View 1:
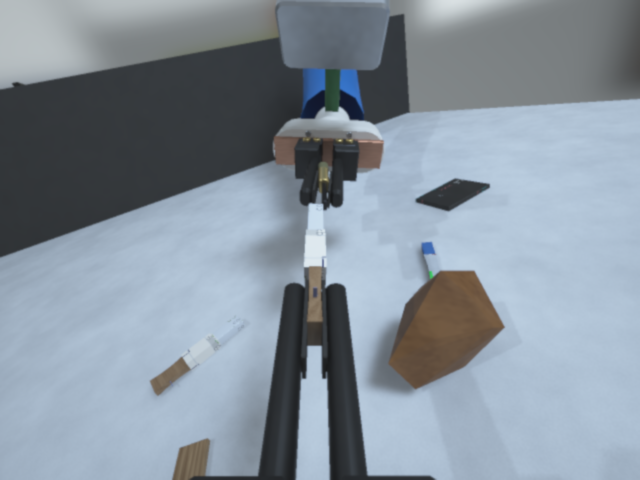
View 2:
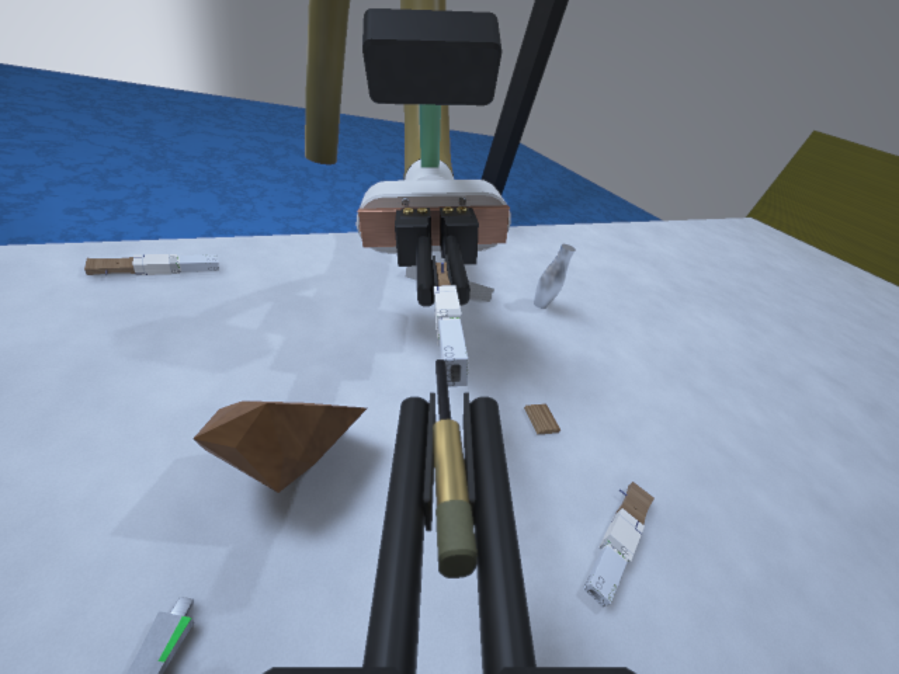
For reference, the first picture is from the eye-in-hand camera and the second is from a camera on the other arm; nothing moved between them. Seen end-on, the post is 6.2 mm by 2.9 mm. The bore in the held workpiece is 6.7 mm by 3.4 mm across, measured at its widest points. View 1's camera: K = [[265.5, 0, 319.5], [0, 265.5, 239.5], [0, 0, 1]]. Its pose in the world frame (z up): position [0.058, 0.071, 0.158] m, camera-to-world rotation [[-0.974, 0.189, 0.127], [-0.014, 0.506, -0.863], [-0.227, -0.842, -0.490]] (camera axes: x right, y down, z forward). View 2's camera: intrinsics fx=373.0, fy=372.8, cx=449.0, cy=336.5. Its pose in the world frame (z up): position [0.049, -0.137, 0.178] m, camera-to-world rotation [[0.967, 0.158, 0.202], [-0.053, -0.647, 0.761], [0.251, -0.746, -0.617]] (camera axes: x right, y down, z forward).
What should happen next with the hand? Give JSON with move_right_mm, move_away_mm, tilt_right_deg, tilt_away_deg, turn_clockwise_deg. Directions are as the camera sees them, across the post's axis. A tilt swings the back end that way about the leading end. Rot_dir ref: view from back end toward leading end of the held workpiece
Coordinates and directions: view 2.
{"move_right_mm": -4.4, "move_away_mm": -3.9, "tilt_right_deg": 0, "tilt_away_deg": -3, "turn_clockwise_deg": 0}
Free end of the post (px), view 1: (324, 206)
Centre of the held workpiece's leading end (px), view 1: (315, 212)
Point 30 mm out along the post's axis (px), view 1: (326, 238)
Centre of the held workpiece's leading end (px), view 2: (456, 373)
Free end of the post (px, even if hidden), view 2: (440, 366)
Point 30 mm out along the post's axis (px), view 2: (435, 312)
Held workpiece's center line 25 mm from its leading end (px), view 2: (449, 330)
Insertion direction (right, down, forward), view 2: [0.08, 0.58, -0.81]
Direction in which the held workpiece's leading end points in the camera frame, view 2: [0.08, 0.54, -0.84]
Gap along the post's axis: 0 mm
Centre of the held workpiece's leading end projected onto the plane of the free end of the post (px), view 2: (456, 374)
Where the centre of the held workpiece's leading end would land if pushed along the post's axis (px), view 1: (315, 211)
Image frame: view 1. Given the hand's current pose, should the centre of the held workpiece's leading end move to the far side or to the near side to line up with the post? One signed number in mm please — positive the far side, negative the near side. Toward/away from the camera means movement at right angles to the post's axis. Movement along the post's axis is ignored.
-3
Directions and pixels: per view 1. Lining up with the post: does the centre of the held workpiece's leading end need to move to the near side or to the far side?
Near side
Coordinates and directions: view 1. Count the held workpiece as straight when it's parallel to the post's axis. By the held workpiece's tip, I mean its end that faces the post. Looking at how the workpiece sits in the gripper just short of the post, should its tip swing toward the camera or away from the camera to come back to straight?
Its tip should swing 3° away from the camera.
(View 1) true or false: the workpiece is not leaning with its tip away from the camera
true
